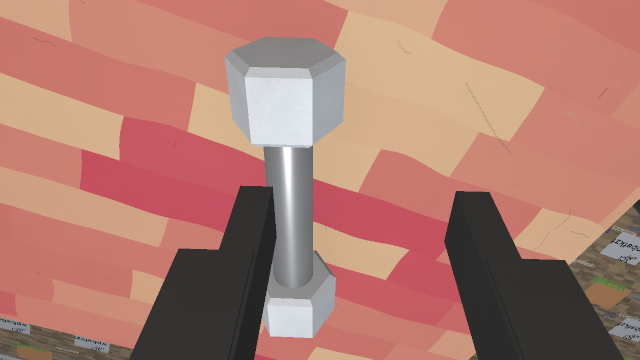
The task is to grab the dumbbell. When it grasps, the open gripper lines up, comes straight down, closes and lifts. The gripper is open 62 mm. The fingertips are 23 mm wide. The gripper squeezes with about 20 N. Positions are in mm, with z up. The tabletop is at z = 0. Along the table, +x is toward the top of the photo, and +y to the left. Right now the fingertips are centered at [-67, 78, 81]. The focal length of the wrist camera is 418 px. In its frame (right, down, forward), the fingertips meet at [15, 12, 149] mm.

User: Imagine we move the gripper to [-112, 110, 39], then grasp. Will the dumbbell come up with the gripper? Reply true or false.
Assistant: false
